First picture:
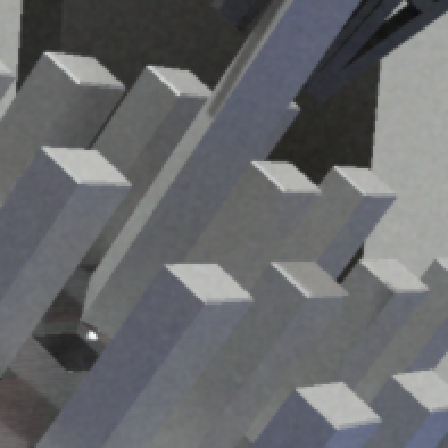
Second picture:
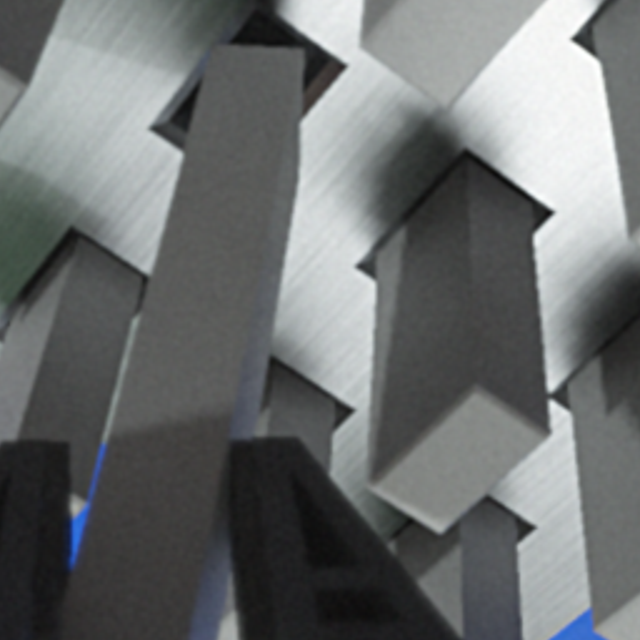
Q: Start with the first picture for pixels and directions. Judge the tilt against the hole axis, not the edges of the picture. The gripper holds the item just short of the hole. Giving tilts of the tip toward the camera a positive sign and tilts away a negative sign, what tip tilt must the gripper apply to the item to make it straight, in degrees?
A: +6°
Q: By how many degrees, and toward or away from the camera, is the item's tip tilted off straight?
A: 6 degrees, away from the camera.
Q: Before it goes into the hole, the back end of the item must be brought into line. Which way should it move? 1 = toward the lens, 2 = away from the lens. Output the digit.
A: 2
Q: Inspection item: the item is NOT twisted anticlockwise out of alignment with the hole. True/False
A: False
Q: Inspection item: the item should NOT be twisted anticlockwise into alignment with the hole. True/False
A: True
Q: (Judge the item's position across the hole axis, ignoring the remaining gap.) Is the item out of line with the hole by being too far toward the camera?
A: No
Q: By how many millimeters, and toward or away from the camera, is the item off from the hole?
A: 3 mm away from the camera.
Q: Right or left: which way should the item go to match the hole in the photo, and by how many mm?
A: Left, 2 mm
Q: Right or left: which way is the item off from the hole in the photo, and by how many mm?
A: Right, 2 mm
